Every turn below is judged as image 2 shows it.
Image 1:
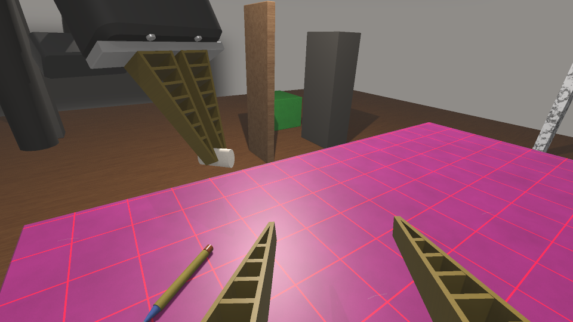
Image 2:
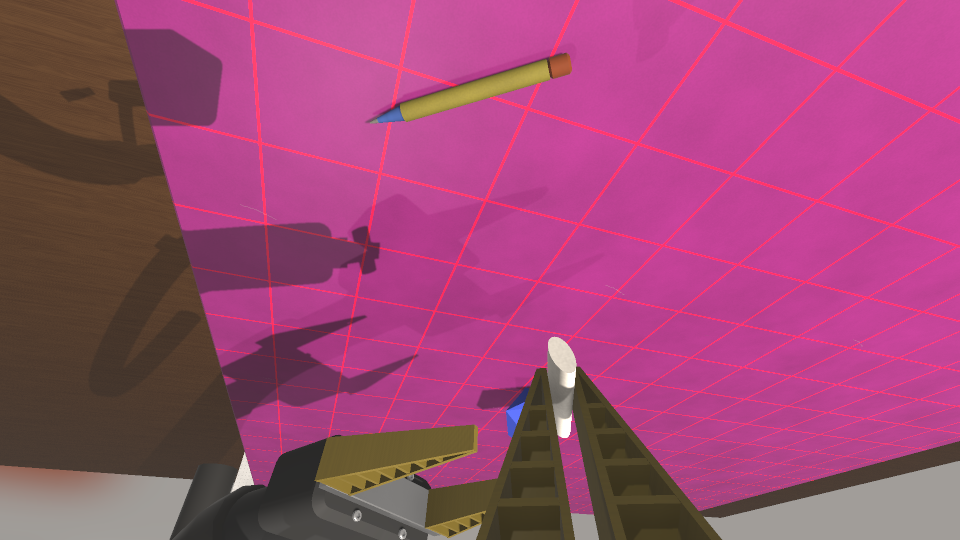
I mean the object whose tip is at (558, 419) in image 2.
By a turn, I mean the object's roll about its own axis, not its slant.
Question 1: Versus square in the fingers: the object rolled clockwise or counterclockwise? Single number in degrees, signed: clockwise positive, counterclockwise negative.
-15
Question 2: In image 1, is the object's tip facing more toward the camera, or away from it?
toward
